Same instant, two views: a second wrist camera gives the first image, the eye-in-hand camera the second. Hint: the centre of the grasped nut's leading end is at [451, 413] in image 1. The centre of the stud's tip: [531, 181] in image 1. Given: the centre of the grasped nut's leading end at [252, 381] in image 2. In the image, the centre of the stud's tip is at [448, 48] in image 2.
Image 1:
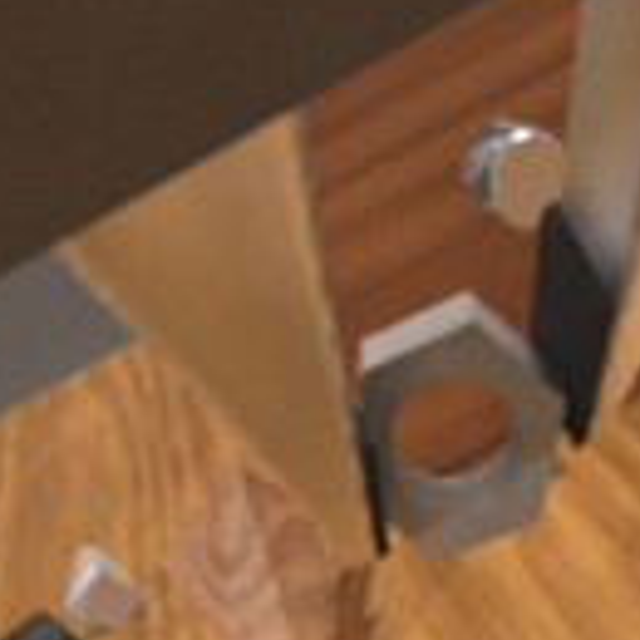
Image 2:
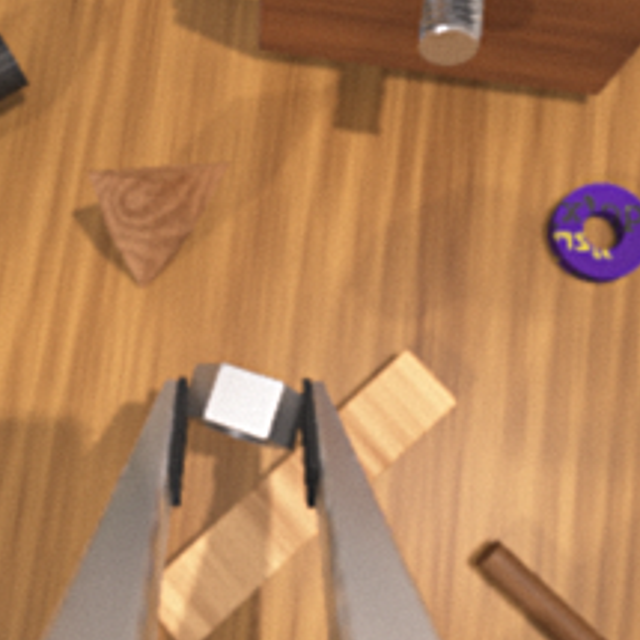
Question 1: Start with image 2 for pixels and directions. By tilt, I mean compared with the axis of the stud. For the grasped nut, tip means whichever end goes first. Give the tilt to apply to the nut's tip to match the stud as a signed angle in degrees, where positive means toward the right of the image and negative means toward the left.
-10°
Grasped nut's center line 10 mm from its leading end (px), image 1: [455, 448]
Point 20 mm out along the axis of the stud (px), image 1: [569, 198]
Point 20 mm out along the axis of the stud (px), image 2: [437, 142]
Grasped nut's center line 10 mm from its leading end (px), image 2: [236, 432]
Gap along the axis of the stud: 71.2 mm
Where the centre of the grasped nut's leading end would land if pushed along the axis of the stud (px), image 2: [302, 33]
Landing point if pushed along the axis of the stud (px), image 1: [354, 289]

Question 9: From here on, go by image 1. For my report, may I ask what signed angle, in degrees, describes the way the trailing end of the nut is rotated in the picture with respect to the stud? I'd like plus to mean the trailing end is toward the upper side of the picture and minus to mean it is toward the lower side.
-4°
